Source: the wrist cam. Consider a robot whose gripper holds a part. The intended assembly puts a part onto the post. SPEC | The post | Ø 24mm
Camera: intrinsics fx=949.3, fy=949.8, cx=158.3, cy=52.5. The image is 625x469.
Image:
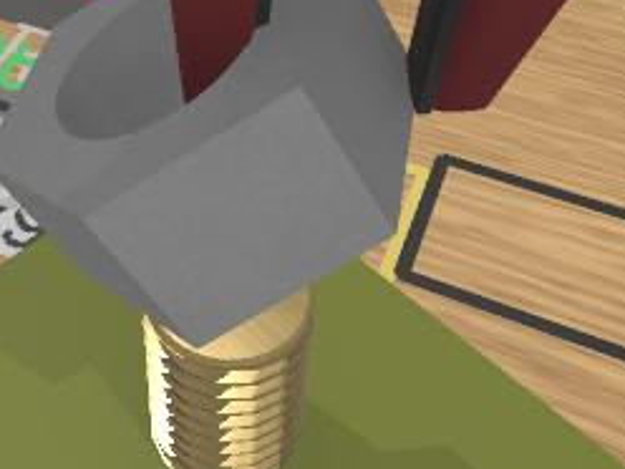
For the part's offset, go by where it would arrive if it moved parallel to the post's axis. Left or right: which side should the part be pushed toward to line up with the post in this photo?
left
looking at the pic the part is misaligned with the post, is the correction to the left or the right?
to the left
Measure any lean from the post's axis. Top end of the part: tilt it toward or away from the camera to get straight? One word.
toward
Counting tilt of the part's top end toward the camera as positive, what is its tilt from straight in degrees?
-4.8°
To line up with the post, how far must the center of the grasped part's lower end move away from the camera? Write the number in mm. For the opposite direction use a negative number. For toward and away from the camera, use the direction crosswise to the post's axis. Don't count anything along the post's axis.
4.0
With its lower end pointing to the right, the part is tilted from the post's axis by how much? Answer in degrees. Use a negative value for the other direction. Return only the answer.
30.0
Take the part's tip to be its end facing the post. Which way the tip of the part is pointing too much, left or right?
It points too much to the right.
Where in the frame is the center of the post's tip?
(228, 286)
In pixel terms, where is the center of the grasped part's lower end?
(248, 178)
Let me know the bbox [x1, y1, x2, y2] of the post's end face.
[148, 223, 309, 359]
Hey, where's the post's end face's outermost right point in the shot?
(309, 291)
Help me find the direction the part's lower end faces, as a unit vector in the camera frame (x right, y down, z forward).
[0.52, 0.71, 0.47]
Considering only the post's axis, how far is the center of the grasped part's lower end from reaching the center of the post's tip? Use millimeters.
26.7 mm
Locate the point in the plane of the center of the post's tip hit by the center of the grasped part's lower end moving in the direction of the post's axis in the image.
(243, 313)
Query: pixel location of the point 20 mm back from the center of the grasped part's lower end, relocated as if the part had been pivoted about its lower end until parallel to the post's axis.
(254, 45)
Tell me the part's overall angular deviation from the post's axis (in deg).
30.4°
